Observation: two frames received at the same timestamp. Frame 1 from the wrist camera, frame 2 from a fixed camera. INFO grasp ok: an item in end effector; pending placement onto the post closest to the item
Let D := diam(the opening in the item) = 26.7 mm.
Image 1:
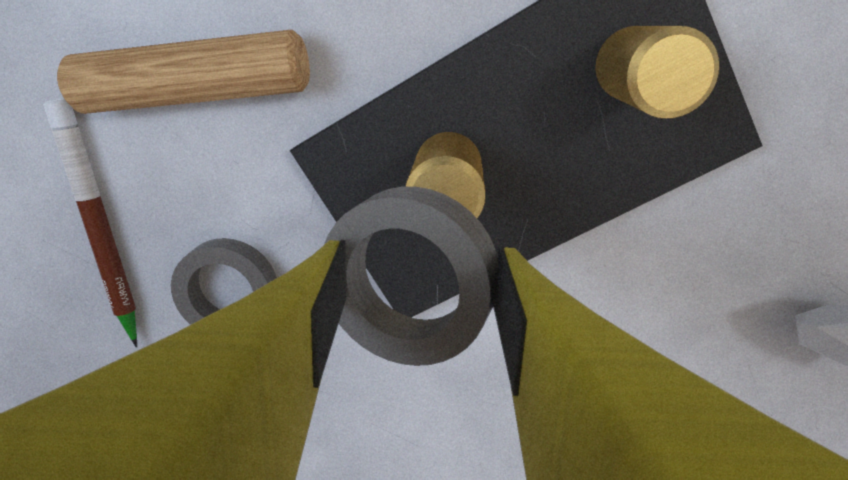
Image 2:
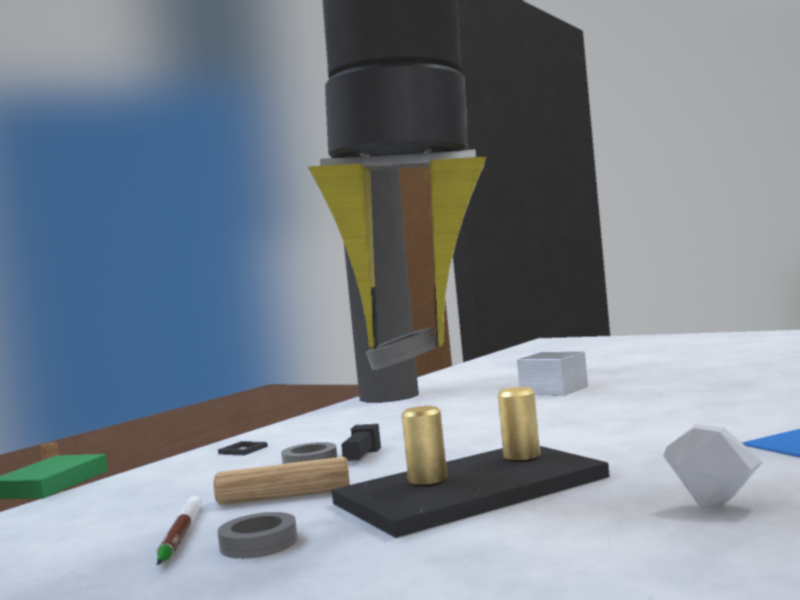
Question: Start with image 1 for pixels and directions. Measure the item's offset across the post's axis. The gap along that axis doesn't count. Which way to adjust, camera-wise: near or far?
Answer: Near.
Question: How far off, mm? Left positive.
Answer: 4.2 mm
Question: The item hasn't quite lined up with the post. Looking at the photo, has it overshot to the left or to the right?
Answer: It has overshot to the left.
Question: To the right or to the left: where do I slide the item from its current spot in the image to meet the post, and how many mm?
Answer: To the right, 4.2 mm
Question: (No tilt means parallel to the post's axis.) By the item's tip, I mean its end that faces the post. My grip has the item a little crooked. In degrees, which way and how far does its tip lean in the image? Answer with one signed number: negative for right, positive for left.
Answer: -15°
